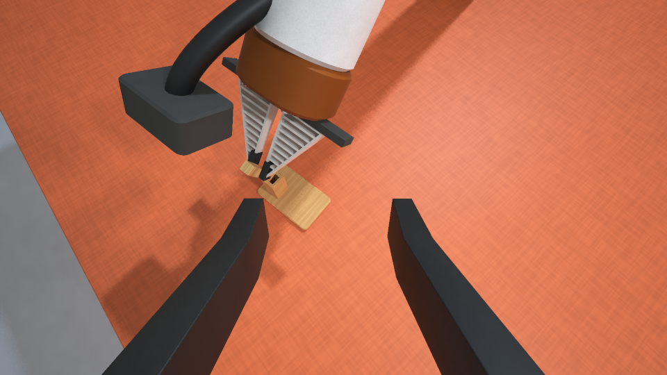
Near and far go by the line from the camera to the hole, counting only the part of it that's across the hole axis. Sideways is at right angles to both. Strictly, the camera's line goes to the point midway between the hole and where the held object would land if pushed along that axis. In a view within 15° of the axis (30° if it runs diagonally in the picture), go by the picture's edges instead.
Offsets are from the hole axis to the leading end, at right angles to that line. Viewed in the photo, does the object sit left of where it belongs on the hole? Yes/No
Yes
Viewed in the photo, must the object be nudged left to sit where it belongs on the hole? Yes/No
No
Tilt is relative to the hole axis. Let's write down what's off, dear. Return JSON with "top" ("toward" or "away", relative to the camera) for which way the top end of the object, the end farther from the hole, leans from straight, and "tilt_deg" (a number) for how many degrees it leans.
{"top": "toward", "tilt_deg": 15}
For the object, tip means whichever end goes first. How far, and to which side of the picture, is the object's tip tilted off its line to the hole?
13° to the right
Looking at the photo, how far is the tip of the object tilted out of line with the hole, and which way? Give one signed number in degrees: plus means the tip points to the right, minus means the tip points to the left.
13°
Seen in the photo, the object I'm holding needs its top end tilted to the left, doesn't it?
No
